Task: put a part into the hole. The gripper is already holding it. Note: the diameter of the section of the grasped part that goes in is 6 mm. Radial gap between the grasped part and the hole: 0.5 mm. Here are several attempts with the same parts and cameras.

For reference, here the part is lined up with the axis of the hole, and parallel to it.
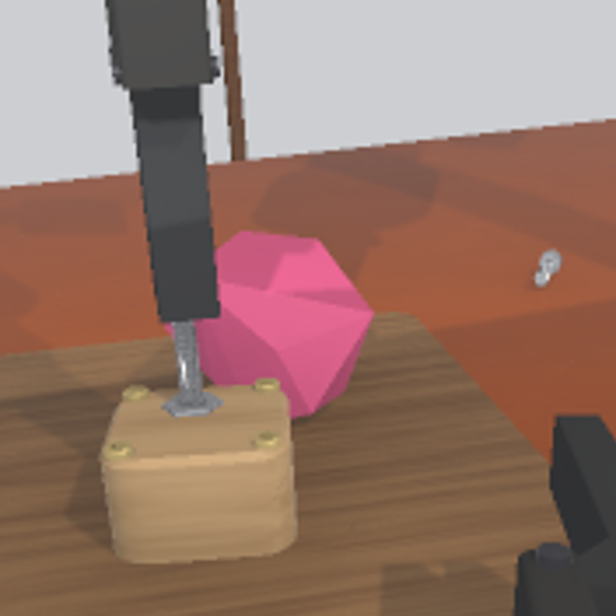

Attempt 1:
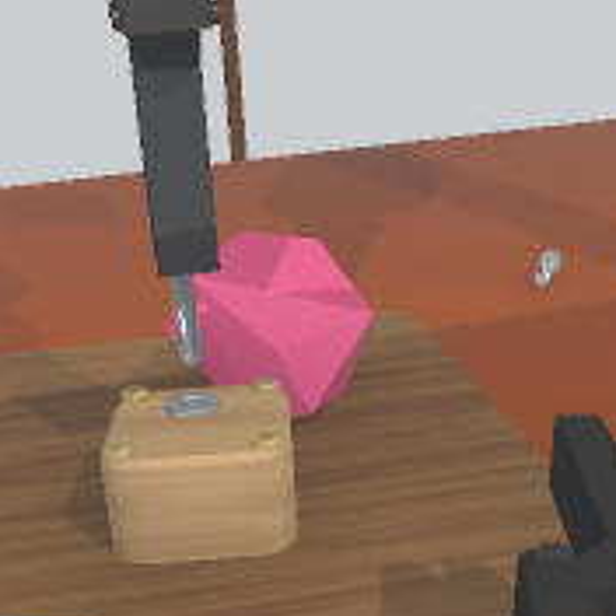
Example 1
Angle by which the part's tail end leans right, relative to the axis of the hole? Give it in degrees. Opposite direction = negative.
0
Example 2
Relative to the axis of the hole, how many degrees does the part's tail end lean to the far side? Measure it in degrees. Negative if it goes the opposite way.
0
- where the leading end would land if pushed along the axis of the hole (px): (195, 395)

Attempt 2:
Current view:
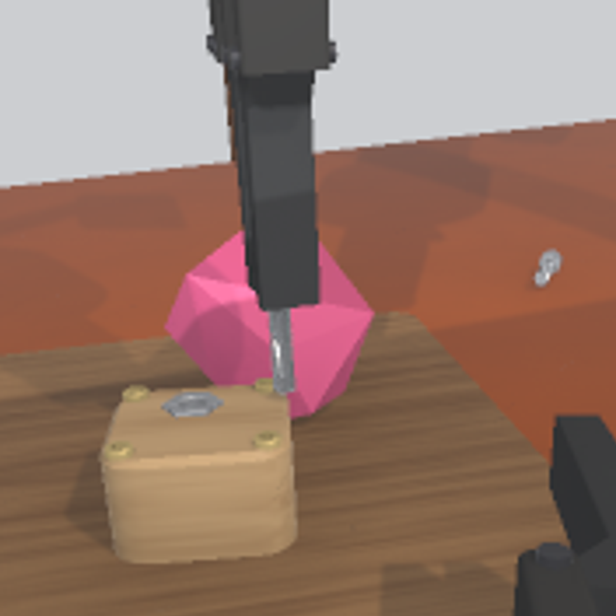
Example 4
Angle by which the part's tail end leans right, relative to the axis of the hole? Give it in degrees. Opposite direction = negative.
0
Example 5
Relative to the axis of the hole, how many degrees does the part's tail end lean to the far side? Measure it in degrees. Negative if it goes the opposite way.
0
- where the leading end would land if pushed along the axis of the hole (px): (285, 395)

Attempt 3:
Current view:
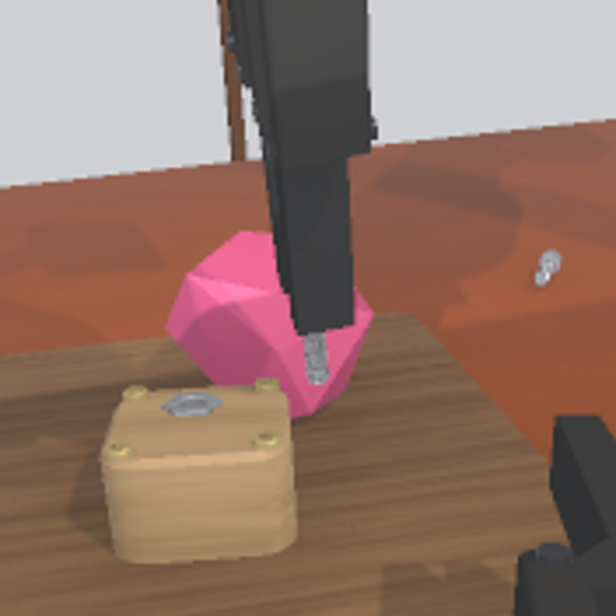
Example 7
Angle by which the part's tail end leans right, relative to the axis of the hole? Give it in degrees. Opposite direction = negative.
-3
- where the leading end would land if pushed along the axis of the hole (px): (318, 381)

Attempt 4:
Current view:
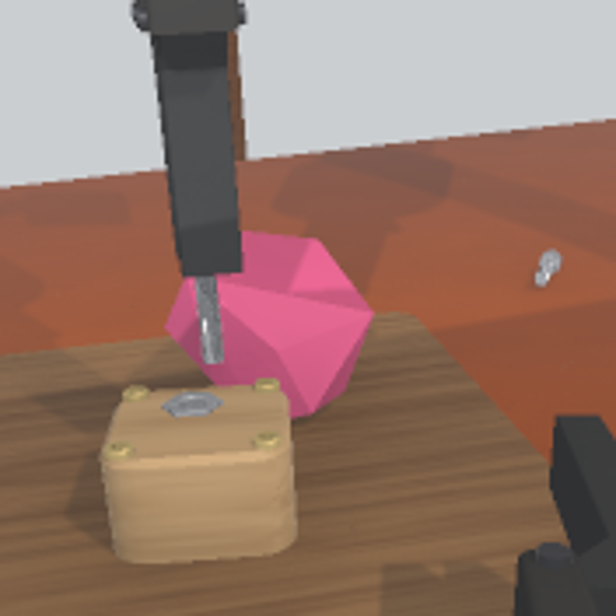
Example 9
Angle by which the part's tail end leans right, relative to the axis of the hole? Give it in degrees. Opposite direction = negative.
0
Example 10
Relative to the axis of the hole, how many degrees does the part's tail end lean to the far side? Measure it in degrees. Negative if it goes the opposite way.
0
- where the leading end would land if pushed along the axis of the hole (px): (217, 395)

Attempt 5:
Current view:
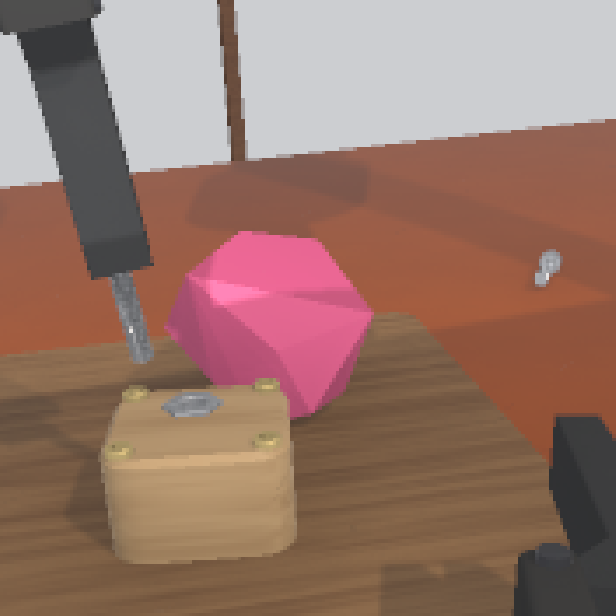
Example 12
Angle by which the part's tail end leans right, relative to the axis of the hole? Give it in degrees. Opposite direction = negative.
-8
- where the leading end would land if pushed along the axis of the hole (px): (149, 406)
